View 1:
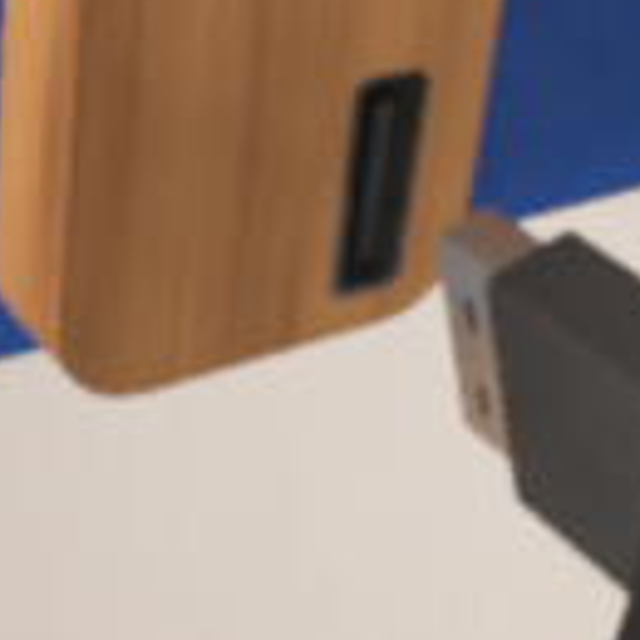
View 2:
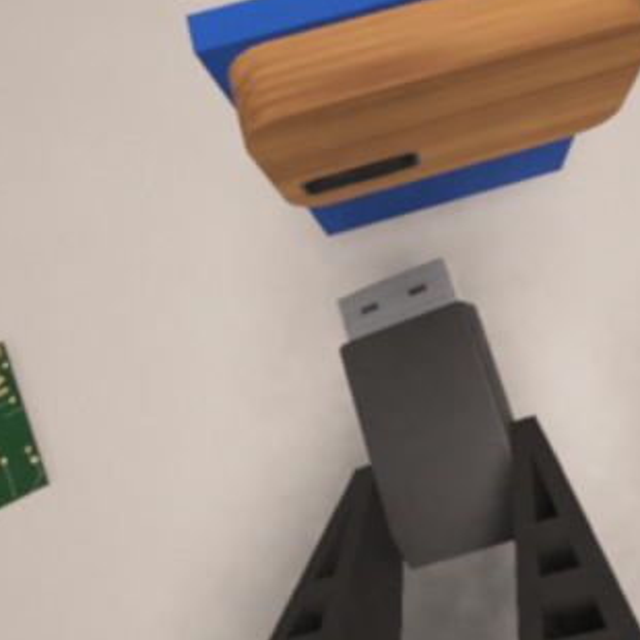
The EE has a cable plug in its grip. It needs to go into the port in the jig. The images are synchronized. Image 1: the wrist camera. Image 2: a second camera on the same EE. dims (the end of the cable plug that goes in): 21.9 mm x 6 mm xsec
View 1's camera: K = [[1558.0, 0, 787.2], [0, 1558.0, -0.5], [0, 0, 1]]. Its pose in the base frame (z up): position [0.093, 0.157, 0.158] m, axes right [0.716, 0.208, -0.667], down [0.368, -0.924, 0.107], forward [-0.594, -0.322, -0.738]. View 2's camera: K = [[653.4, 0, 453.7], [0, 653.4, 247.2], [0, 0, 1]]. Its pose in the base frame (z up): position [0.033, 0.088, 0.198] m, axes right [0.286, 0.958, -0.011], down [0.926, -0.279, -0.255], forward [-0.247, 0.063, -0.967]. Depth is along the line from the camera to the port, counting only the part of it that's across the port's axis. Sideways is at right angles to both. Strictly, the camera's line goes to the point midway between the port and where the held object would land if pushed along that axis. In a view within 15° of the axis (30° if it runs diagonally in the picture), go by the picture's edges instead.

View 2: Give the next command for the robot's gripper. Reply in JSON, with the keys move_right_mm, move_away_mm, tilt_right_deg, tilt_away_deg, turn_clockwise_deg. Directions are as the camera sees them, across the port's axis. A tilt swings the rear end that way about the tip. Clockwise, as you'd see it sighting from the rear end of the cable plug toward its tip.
{"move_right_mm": -0.4, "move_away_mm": 6.2, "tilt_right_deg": -2, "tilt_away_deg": -1, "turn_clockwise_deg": 17}
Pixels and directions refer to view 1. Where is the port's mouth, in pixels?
(378, 186)
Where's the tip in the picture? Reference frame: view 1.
(476, 318)
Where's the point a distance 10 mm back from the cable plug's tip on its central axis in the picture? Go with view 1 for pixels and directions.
(551, 374)
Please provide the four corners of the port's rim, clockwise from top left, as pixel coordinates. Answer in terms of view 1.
(363, 86), (422, 76), (393, 277), (335, 294)
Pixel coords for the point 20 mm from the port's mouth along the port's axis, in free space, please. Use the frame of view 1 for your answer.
(503, 283)
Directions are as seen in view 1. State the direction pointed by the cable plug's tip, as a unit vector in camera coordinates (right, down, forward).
[-0.73, -0.34, 0.59]
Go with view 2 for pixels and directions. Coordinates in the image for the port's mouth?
(361, 174)
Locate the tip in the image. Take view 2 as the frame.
(393, 279)
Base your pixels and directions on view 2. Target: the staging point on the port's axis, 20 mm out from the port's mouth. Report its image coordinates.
(387, 266)
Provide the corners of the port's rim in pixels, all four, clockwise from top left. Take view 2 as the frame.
(303, 183), (413, 152), (416, 165), (310, 195)
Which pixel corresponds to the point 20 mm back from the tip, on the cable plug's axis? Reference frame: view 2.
(425, 385)
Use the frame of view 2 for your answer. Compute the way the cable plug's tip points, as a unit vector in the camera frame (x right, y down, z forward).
[-0.31, -0.92, 0.23]
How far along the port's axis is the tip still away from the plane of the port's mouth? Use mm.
24.3 mm
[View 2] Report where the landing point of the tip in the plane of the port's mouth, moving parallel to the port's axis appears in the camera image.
(360, 161)
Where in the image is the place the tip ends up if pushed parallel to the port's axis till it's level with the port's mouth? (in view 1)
(323, 192)
